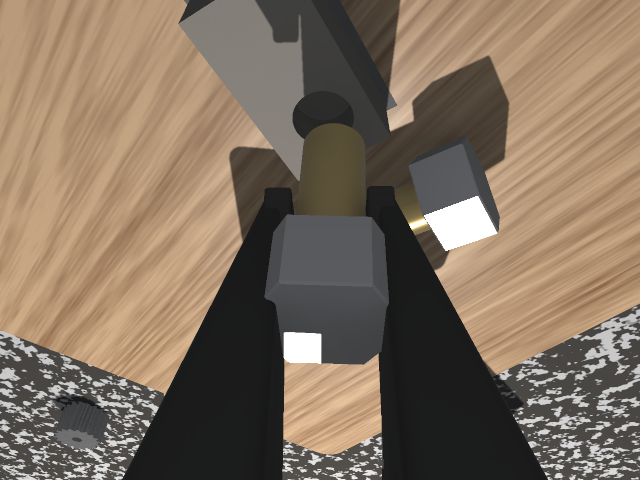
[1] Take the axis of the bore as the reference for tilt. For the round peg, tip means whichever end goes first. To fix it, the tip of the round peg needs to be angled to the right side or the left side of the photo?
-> It needs to be angled to the left side.

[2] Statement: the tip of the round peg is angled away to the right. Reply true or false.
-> true

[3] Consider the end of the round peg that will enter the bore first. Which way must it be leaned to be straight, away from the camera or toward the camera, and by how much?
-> Away from the camera, 5°

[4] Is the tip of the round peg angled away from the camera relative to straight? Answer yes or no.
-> no

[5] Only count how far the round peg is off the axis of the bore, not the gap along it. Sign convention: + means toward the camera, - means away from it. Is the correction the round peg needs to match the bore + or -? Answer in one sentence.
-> The correction is +.

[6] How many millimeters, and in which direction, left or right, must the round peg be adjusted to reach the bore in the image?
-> 3.0 mm, left

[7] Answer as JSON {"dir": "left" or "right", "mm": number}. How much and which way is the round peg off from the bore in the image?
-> {"dir": "right", "mm": 3.0}

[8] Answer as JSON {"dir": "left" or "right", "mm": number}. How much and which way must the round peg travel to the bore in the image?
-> {"dir": "left", "mm": 3.0}
